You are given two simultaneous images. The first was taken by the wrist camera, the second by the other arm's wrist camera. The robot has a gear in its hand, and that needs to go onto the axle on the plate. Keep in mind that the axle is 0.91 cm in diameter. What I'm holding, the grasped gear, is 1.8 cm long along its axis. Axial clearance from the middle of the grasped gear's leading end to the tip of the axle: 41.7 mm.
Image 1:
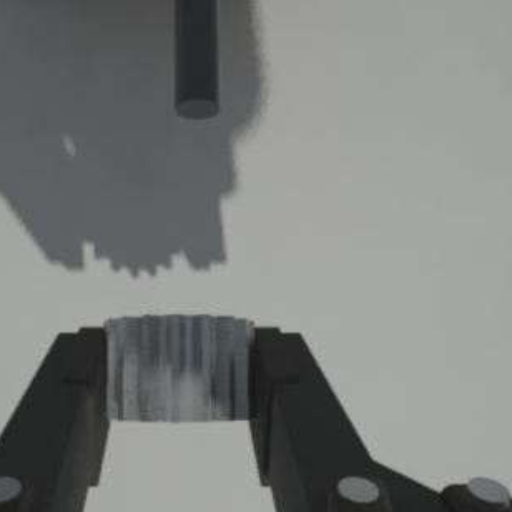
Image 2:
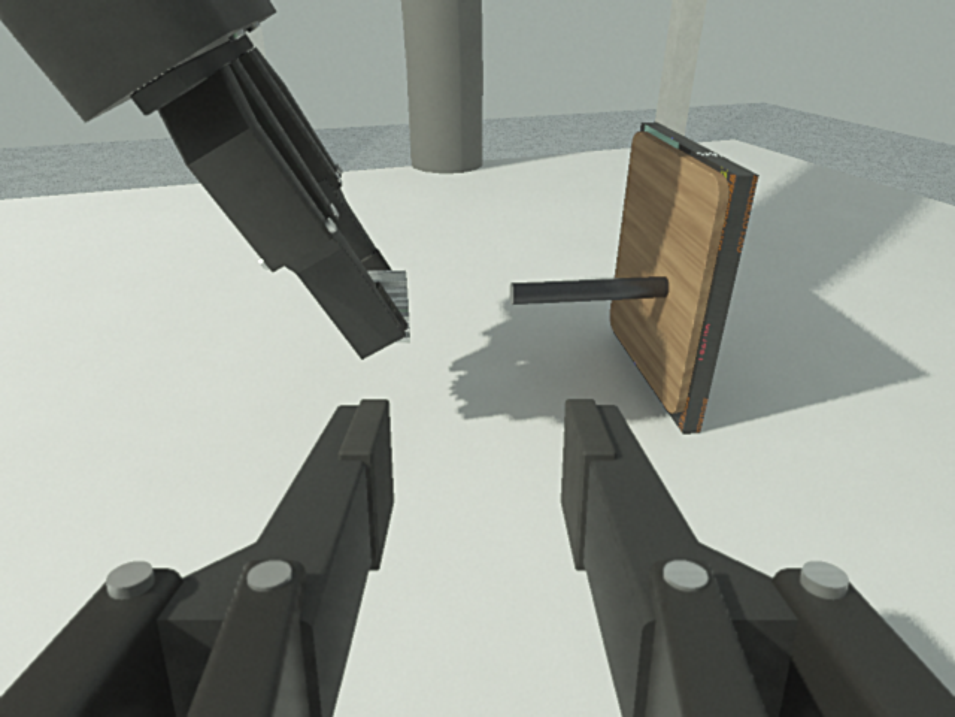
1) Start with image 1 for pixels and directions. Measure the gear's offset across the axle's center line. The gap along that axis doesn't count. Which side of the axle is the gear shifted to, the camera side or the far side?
The far side, 5 mm.

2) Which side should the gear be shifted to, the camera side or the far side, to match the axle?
The camera side, 5 mm.

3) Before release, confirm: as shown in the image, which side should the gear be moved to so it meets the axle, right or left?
Right

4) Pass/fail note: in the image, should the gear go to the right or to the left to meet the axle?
To the right
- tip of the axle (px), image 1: (197, 110)
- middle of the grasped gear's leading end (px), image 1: (179, 322)
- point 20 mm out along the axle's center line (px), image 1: (198, 207)
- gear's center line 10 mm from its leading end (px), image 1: (179, 373)
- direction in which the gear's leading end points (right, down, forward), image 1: [0.00, -0.99, 0.15]
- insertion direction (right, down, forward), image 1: [0.00, -0.99, 0.15]
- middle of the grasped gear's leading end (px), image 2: (407, 306)
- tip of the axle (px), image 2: (511, 293)
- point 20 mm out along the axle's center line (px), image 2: (462, 296)
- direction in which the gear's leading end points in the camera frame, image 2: [0.99, -0.06, 0.13]
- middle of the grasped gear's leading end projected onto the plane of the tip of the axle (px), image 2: (509, 301)
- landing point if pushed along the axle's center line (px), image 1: (179, 121)
